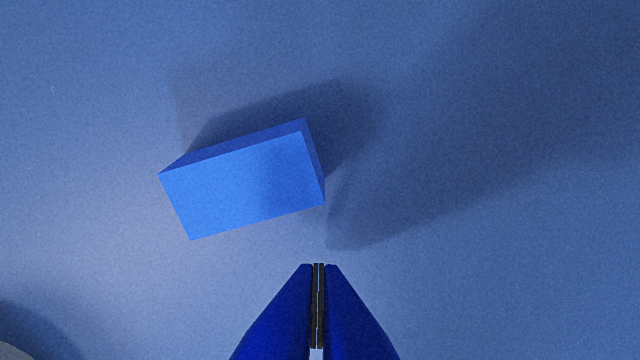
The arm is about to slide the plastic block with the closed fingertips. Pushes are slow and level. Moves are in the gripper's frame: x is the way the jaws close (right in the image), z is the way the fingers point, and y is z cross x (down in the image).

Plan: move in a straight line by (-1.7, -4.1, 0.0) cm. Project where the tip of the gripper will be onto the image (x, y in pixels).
(273, 184)

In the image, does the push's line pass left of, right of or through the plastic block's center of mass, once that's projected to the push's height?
Right of it

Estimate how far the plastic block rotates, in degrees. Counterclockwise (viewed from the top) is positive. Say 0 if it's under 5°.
29
